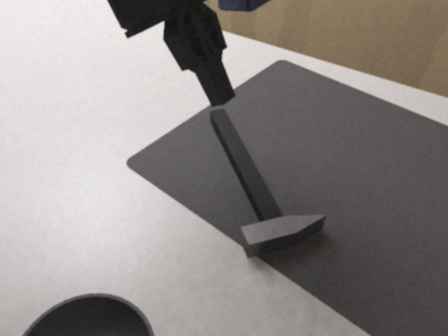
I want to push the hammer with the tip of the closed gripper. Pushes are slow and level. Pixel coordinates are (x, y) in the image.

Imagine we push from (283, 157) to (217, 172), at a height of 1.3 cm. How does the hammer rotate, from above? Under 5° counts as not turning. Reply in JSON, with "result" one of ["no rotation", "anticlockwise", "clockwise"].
{"result": "anticlockwise"}
